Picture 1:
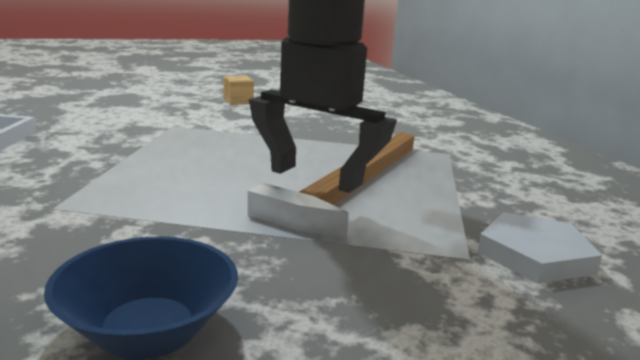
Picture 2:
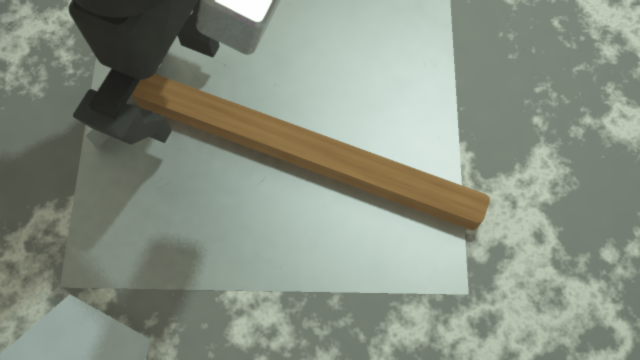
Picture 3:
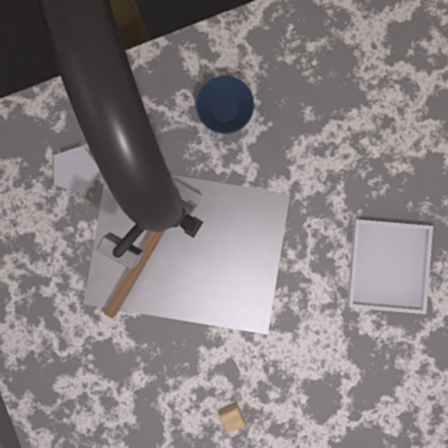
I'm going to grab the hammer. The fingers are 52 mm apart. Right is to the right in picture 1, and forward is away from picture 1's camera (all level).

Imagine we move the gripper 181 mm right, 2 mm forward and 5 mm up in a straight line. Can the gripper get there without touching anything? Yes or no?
Yes
